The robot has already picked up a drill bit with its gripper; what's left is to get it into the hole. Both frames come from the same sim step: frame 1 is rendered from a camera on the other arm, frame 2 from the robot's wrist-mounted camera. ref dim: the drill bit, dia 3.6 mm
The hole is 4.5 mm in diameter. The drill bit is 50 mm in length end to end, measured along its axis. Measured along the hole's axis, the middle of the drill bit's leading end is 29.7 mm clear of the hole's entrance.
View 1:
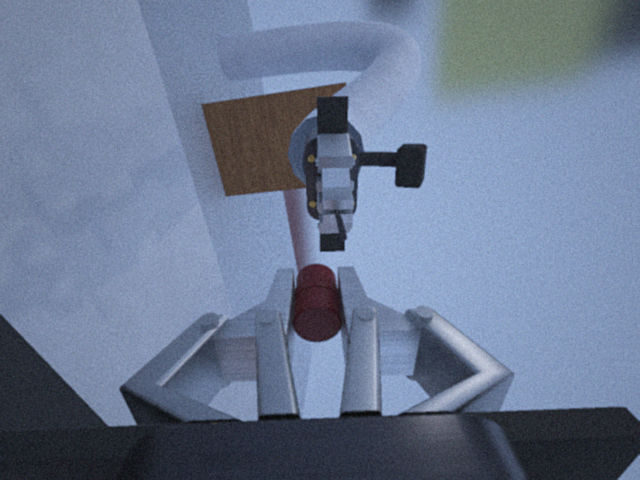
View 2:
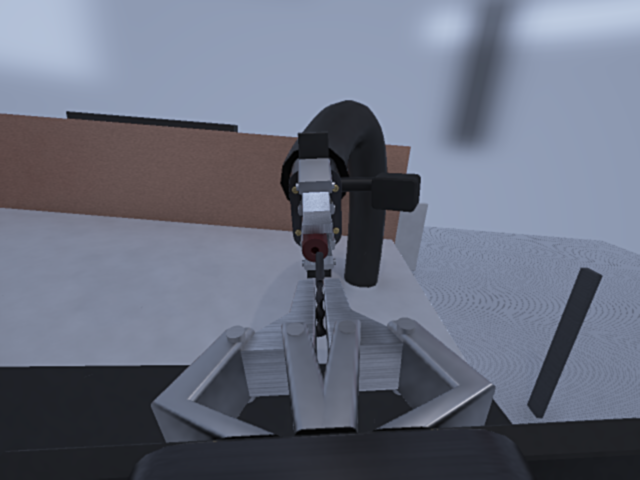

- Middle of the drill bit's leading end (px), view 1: (343, 237)
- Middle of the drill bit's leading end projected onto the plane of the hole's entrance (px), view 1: (351, 274)
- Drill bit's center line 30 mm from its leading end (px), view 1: (337, 213)
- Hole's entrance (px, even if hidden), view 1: (316, 280)

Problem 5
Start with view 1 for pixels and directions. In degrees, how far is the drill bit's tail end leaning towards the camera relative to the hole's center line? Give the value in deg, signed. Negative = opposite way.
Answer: -1.1
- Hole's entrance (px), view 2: (315, 250)
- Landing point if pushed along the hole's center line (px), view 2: (318, 228)
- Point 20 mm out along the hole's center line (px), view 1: (315, 253)

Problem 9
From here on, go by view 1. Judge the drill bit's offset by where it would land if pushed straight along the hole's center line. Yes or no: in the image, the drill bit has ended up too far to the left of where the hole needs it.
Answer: No

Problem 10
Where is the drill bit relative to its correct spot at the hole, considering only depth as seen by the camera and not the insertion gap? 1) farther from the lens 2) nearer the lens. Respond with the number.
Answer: 2

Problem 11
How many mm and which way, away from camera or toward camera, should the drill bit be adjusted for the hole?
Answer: 0.8 mm away from the camera.
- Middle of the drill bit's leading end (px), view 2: (319, 254)
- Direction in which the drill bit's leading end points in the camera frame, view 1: [0.04, 0.45, -0.89]
